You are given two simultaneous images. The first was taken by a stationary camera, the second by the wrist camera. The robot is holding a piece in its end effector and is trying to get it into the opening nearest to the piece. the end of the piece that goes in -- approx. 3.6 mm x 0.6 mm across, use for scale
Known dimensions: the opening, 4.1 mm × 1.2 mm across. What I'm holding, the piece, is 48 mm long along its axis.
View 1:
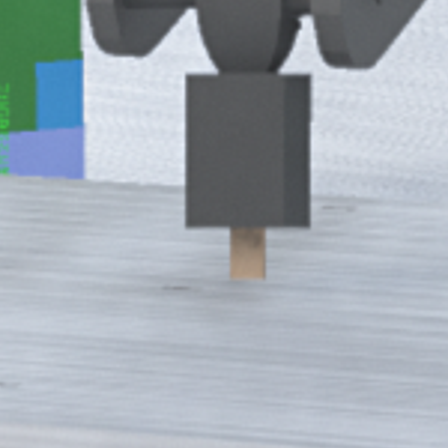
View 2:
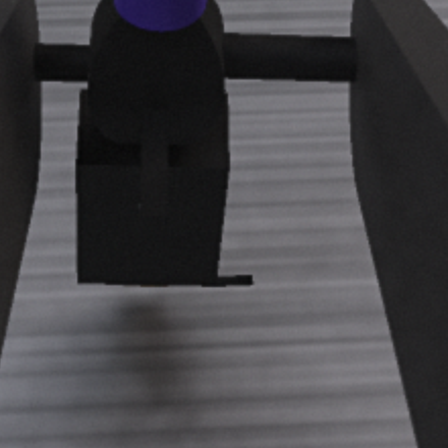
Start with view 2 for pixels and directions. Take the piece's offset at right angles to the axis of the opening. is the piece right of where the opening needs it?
no

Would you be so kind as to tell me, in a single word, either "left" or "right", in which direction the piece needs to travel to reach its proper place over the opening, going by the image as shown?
right

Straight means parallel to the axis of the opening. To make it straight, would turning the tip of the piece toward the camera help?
Yes

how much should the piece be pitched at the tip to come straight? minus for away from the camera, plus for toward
+10°

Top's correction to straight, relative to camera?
10° away from the camera.

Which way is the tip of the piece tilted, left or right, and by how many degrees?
Left, 3 degrees

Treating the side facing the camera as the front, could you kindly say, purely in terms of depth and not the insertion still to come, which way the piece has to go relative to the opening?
Toward the back
